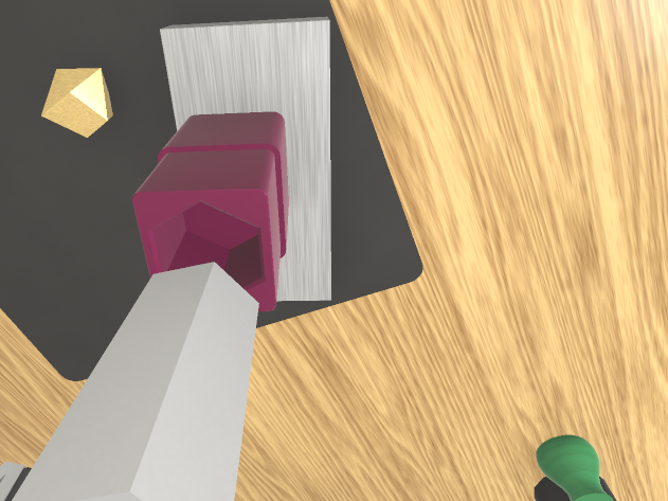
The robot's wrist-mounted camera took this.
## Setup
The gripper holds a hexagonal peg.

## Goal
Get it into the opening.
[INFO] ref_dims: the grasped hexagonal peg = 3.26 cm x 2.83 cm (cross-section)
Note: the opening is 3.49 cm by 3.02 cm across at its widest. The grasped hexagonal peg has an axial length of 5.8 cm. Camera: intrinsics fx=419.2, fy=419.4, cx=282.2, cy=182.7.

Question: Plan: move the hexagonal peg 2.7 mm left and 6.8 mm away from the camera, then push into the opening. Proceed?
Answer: Not yet. That move goes the wrong way. Swing the hexagonal peg's back end 9 degrees away from the camera, pivoting on its tip. Roll it 20 degrees counterclockwise, as seen from its back end. Shift the hexagonal peg 2.7 mm left and 6.8 mm towards the camera. Then guide it straight in.
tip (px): (199, 314)
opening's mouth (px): (208, 256)
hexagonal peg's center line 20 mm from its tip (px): (180, 369)
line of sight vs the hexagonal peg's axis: 36 degrees
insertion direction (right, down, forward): [0.04, -0.43, 0.90]
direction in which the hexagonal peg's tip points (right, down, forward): [0.02, -0.29, 0.96]
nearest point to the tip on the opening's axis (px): (195, 293)
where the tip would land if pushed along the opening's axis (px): (211, 276)
